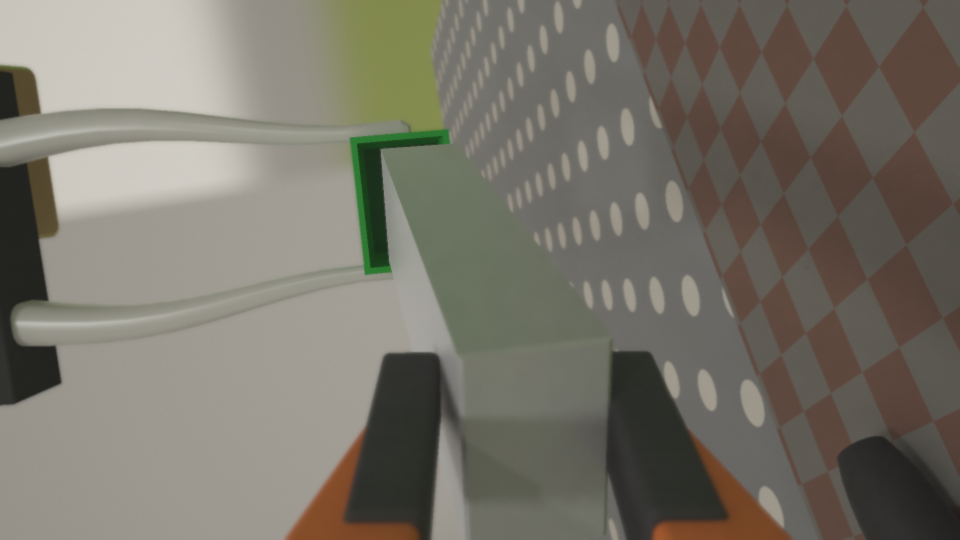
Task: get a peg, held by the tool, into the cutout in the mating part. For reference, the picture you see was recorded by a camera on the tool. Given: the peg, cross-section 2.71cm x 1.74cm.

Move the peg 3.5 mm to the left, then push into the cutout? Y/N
No. Swing the peg's back end 5.3 degrees to the left and 14.1 degrees toward the top of the picture, pivoting on its tip. Then make that move, and guide it straight in.
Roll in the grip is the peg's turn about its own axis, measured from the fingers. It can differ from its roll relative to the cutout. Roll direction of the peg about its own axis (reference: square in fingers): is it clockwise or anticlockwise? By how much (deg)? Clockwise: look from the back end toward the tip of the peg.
anticlockwise, 1.6 degrees
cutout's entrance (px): (406, 202)
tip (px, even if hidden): (422, 202)
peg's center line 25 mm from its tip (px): (437, 236)
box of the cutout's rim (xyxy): [356, 135, 454, 268]
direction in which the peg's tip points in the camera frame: [-0.19, -0.35, 0.92]
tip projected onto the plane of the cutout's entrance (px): (420, 201)
